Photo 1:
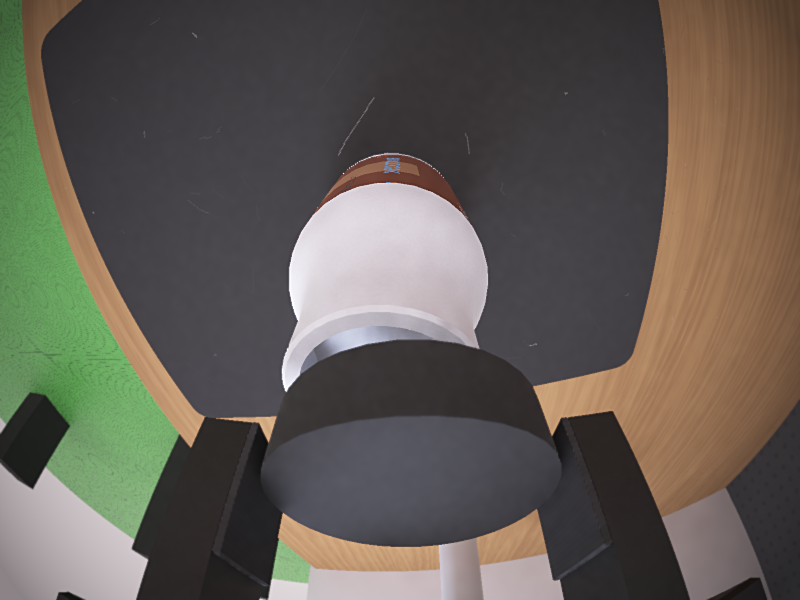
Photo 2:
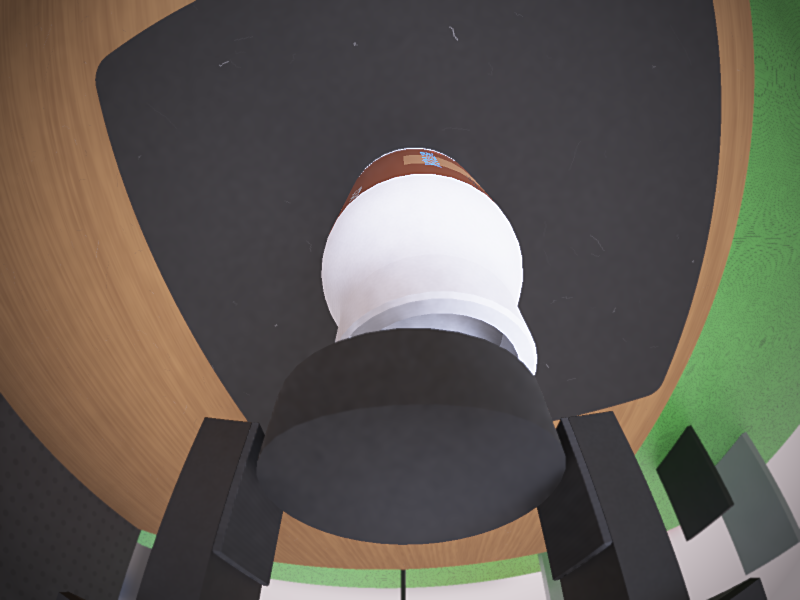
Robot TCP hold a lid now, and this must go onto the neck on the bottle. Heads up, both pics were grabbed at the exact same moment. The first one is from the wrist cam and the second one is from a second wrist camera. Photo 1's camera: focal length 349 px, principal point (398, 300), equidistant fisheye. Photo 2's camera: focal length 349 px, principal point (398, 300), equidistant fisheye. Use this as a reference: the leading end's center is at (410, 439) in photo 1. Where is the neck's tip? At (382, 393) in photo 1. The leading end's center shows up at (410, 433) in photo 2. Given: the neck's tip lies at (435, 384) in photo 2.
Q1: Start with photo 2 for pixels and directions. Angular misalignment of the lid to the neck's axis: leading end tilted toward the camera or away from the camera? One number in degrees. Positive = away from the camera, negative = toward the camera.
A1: 0

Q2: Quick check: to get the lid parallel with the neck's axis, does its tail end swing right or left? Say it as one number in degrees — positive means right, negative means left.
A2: 0
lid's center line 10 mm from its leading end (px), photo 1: (411, 482)
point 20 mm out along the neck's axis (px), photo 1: (379, 469)
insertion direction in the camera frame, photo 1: [0.00, -0.54, 0.84]
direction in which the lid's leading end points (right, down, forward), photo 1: [0.00, -0.54, 0.84]
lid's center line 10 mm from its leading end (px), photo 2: (411, 476)
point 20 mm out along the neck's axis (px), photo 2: (443, 461)
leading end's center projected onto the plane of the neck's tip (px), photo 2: (408, 386)
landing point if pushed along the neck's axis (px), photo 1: (408, 392)

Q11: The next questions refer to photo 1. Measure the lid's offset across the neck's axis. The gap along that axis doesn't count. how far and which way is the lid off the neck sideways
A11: 5.9 mm right

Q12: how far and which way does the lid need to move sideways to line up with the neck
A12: 5.9 mm left

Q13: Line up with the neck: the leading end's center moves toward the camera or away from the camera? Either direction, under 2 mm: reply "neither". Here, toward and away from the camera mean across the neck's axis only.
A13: neither

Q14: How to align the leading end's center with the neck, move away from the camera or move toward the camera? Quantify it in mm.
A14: 0.5 mm away
